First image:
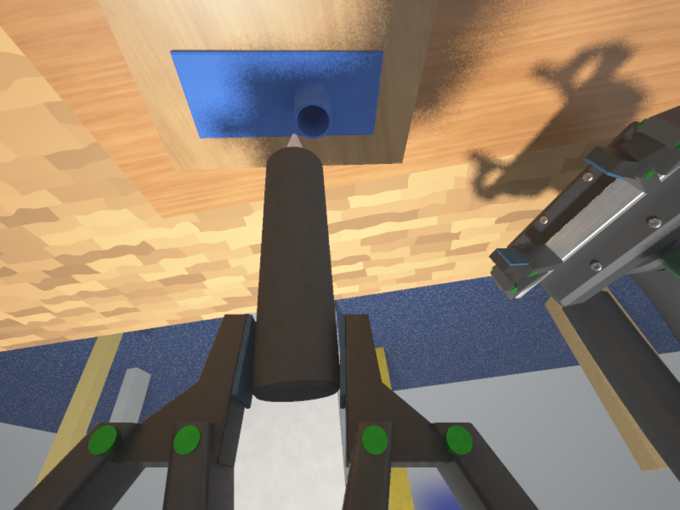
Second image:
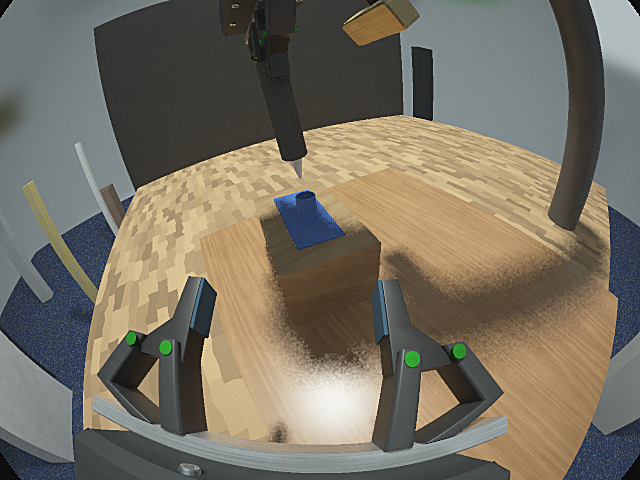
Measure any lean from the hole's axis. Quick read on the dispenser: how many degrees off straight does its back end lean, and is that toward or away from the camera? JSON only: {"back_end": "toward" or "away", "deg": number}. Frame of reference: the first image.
{"back_end": "away", "deg": 6}
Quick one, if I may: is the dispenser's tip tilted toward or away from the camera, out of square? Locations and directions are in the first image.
Toward
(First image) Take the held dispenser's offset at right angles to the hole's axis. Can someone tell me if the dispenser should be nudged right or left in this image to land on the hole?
It should be nudged right.
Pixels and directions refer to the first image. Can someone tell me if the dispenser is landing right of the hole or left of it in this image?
It's landing left of it.
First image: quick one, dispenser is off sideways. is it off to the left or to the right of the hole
to the left
